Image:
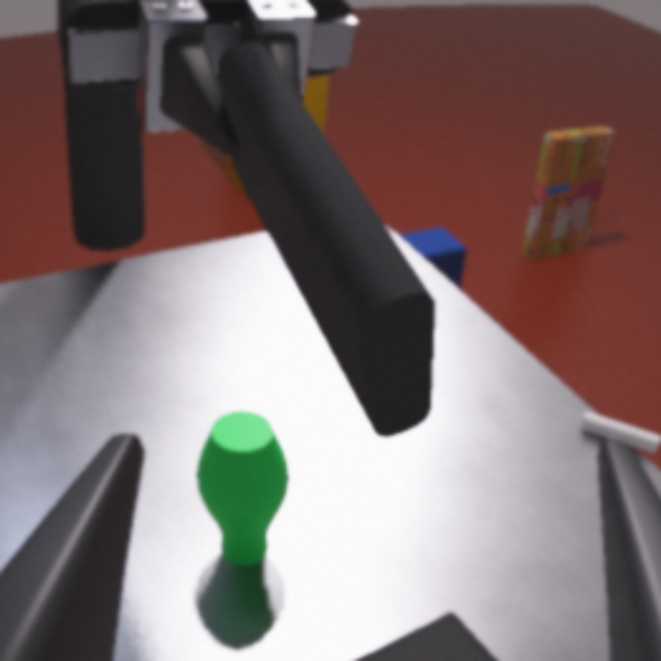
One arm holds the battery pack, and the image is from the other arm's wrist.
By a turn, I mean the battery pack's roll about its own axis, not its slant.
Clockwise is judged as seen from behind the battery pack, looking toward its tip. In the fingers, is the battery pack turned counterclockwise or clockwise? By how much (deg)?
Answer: 12 degrees clockwise
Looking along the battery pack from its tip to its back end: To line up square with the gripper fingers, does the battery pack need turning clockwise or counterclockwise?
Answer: clockwise
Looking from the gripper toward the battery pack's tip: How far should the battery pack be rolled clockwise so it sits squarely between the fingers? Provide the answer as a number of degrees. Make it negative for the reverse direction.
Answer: -12
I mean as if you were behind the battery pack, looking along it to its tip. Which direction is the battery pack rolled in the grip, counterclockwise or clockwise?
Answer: clockwise
